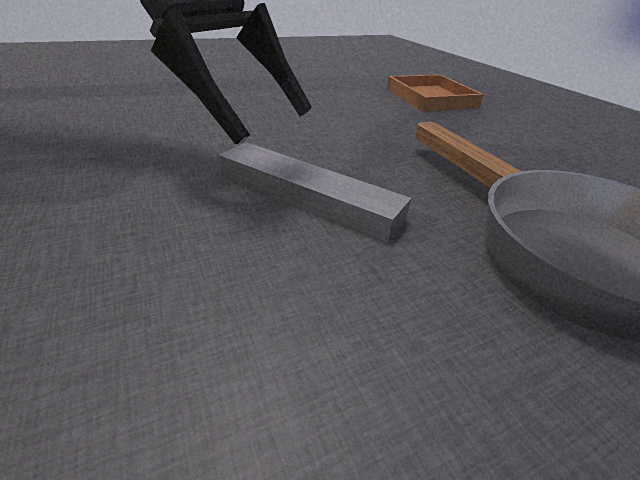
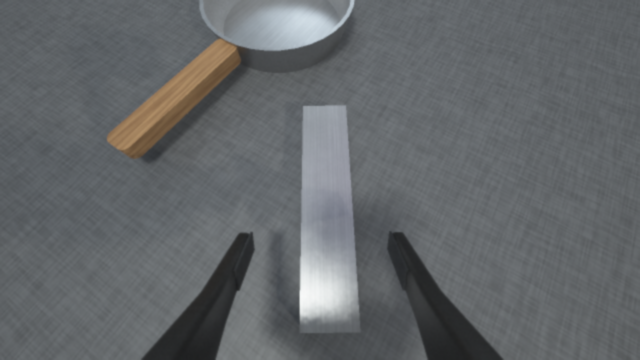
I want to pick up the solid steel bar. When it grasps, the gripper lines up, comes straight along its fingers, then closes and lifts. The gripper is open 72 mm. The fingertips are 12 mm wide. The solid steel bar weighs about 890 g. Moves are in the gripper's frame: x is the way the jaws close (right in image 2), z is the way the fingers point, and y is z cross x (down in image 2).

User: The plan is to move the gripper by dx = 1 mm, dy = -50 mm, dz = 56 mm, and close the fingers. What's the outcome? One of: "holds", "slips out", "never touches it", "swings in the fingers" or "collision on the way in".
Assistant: never touches it

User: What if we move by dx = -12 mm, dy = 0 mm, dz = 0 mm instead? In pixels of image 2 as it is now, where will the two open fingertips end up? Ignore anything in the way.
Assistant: (230, 240) and (364, 240)

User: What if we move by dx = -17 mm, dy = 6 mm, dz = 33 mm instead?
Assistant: (241, 218) and (349, 218)
